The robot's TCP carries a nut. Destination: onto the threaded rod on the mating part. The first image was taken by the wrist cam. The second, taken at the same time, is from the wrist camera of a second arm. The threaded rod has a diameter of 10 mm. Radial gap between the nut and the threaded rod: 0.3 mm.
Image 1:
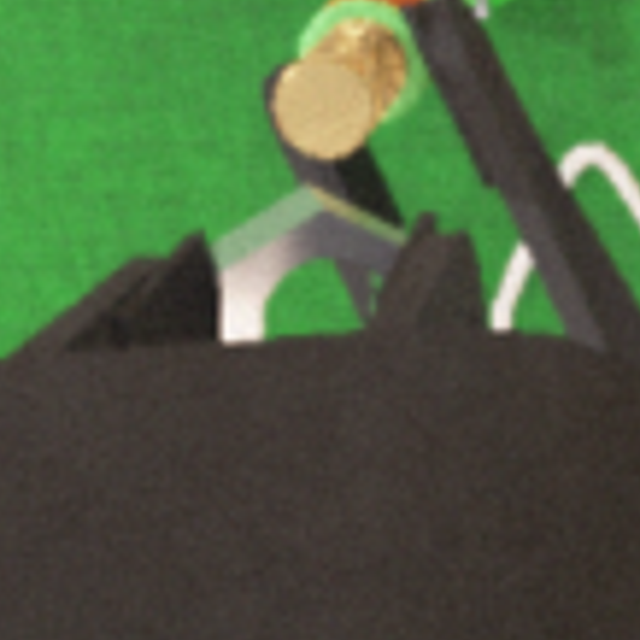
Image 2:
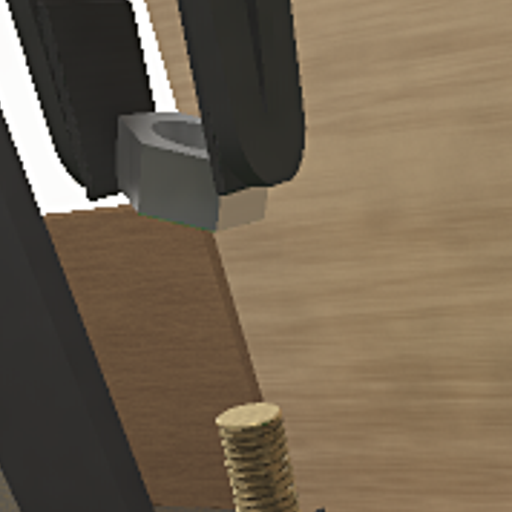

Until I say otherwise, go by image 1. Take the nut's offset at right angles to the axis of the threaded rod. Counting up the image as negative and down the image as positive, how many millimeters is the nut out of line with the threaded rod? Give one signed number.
+8 mm

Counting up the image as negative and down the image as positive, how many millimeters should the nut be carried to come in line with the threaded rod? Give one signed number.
-8 mm

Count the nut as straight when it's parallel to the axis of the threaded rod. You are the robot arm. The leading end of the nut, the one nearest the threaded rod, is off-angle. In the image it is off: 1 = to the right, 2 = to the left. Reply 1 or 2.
2

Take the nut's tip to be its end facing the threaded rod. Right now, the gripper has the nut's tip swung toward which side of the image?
Left

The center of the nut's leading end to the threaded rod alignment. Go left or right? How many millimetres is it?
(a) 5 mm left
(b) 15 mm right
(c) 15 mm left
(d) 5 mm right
a
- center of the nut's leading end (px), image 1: (310, 293)
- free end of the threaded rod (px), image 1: (323, 109)
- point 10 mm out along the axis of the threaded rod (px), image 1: (302, 134)
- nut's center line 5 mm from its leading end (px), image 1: (320, 310)
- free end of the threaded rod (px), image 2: (249, 413)
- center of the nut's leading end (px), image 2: (190, 204)
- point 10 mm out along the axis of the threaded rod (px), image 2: (235, 349)
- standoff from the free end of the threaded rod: 32 mm
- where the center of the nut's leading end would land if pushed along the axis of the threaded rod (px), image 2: (240, 436)
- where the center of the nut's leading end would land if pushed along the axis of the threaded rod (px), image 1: (375, 190)
